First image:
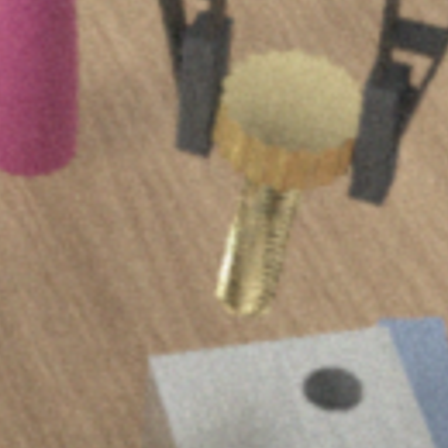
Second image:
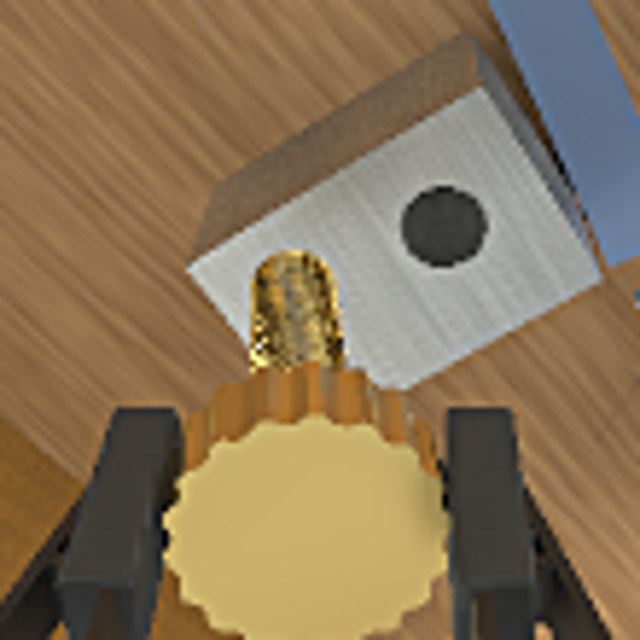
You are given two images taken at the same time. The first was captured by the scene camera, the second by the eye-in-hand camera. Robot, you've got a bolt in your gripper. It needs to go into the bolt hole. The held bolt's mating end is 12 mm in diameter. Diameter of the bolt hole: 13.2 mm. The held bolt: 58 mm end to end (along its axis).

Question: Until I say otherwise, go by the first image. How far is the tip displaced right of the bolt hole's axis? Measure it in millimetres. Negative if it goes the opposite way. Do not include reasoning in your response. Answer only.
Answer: -21
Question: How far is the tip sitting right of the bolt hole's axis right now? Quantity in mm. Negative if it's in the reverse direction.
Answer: -21
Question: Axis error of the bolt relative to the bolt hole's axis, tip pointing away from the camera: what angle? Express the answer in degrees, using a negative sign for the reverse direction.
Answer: 1
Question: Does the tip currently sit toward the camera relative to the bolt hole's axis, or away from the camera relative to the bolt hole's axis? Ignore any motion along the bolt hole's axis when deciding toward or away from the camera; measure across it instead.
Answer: away
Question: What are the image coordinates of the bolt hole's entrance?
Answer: (333, 389)
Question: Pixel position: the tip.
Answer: (244, 298)
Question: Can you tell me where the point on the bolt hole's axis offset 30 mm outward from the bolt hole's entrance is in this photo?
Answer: (348, 291)
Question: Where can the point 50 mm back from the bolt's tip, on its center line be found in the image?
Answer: (286, 130)
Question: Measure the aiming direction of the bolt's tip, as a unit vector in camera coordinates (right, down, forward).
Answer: [-0.05, 0.66, 0.75]
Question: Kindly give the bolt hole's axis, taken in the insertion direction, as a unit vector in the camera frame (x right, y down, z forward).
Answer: [0.03, 0.69, 0.72]
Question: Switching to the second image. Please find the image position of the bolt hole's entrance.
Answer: (443, 227)
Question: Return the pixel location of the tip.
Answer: (293, 287)
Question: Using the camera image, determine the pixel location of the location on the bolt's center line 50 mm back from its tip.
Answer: (305, 494)
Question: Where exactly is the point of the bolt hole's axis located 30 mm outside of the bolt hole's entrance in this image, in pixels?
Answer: (452, 315)
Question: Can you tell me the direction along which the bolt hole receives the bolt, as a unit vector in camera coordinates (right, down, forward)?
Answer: [0.00, -0.53, 0.85]
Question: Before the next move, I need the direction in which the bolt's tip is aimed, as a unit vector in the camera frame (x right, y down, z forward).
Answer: [-0.09, -0.54, 0.84]
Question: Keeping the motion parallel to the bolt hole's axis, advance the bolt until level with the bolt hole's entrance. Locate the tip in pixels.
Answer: (302, 231)
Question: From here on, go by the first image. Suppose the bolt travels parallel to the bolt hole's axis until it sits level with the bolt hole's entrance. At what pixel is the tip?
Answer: (237, 363)
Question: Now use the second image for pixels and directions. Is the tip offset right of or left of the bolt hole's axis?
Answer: left
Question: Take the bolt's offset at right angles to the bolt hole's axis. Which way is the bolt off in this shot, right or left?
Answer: It's off to the left.
